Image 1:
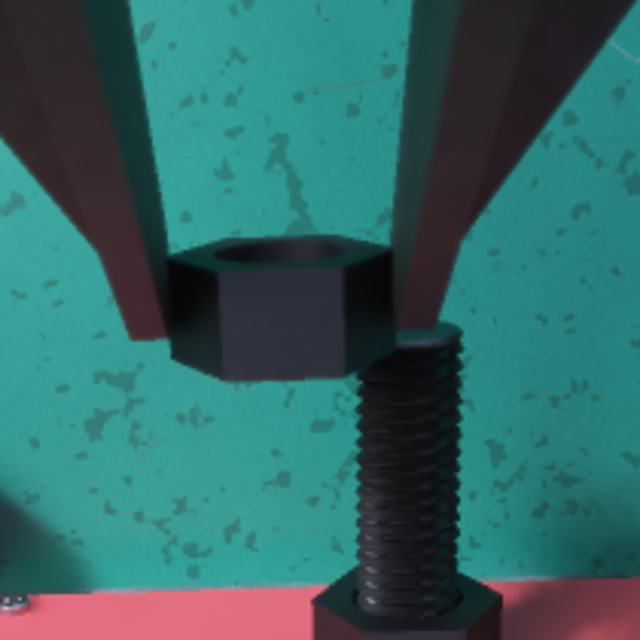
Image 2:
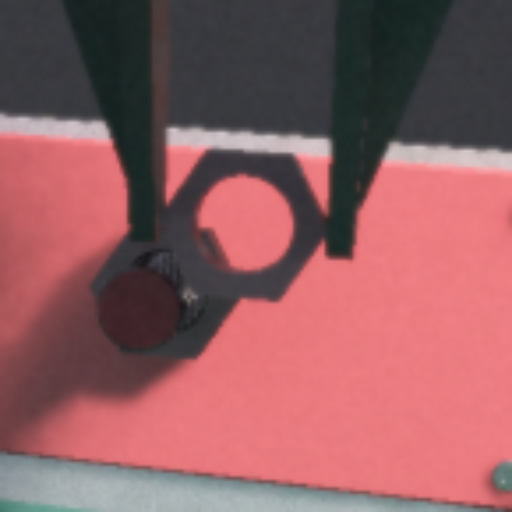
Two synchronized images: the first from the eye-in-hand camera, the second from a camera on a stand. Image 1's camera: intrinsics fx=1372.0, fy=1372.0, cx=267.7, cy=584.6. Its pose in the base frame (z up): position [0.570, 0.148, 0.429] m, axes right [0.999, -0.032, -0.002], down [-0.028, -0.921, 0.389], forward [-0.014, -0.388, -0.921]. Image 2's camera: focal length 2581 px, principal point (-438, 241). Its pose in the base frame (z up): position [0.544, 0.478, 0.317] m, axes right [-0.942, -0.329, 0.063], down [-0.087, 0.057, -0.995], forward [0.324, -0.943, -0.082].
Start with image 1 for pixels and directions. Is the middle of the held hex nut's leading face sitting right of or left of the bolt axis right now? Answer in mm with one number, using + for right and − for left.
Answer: -13

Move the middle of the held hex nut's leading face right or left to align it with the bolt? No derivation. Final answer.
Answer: Right

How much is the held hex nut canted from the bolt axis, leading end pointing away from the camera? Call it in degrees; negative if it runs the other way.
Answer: 0

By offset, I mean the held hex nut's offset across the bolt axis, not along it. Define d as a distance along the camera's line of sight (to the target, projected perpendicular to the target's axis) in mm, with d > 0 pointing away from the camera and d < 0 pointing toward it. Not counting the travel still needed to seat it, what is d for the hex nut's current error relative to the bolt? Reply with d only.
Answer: -14

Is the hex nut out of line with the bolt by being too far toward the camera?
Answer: Yes
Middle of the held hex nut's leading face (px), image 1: (283, 357)
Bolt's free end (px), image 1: (409, 329)
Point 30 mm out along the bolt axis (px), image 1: (411, 28)
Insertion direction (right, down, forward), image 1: [0.03, 0.92, 0.39]
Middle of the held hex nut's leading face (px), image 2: (247, 221)
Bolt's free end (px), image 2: (138, 309)
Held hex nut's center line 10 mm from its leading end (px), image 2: (242, 225)
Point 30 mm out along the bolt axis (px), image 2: (110, 329)
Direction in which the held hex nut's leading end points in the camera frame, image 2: [0.32, -0.06, 0.94]
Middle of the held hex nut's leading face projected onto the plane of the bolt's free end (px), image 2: (248, 221)
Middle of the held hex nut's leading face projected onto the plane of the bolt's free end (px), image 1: (283, 363)
